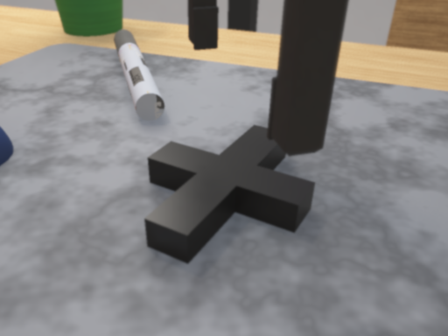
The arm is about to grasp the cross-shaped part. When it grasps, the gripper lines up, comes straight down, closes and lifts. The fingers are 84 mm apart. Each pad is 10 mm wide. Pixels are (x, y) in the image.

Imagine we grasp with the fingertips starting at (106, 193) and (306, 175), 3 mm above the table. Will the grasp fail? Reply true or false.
false
